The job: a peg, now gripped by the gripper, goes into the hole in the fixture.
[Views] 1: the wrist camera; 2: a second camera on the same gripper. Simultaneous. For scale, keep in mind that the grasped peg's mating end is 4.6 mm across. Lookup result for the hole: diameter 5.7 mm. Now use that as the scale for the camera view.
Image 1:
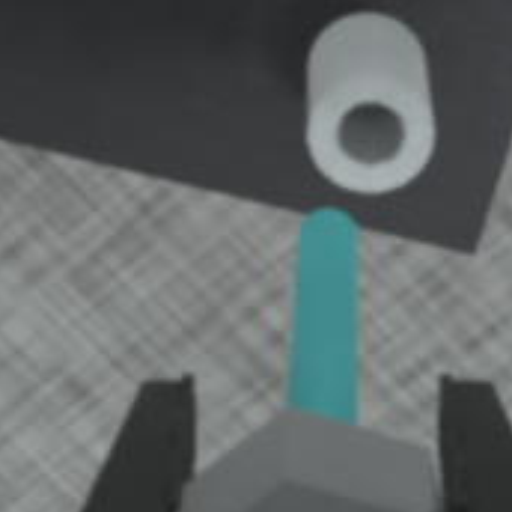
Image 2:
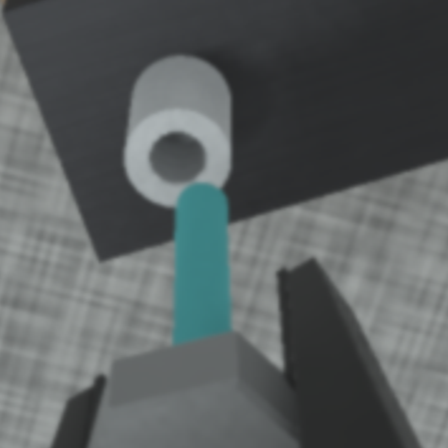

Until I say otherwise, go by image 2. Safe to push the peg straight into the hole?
Not yet. Move the peg 2.4 mm left and 3.0 mm away from the camera. Then push it straight in.
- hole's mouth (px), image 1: (371, 134)
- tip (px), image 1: (327, 236)
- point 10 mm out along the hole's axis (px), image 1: (374, 182)
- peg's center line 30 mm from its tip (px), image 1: (321, 439)
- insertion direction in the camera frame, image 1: [0.00, -0.38, 0.92]
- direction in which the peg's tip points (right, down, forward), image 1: [0.02, -0.39, 0.92]
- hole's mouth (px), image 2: (177, 158)
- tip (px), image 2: (201, 205)
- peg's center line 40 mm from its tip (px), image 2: (203, 435)
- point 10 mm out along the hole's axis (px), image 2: (175, 199)
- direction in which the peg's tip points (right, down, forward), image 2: [-0.01, -0.35, 0.94]
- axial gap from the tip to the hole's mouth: 17.8 mm
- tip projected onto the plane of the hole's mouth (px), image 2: (203, 131)
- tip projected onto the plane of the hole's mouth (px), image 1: (326, 145)
